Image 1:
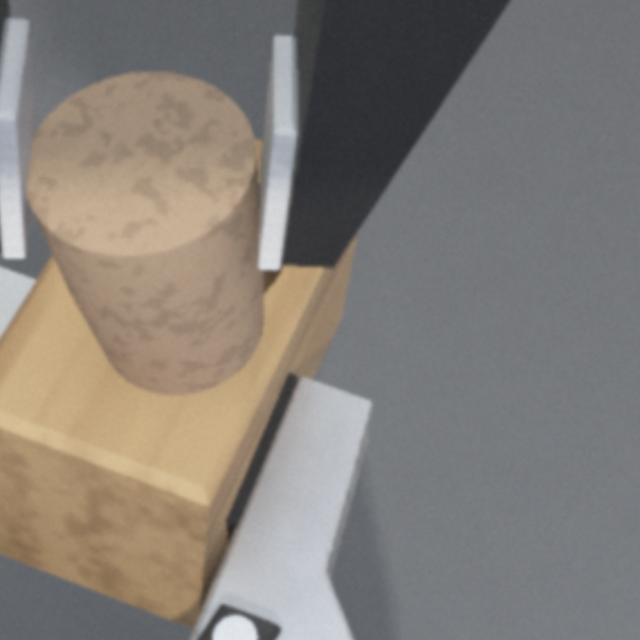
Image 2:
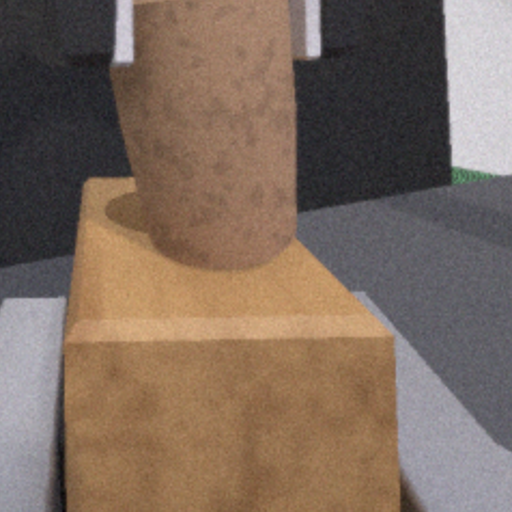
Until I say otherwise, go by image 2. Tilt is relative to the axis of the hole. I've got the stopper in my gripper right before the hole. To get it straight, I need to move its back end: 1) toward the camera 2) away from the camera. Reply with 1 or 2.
2

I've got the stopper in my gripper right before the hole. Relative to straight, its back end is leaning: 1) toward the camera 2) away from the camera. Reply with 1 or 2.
1

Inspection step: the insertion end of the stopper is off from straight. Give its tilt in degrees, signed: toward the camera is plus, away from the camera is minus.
-8°

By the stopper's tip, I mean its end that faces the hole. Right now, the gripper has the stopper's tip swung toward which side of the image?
Right

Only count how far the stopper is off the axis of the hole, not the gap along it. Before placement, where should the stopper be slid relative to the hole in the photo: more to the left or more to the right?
It should be slid more to the left.

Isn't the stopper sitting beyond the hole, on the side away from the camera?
No

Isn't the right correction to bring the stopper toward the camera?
No

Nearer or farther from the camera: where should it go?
farther
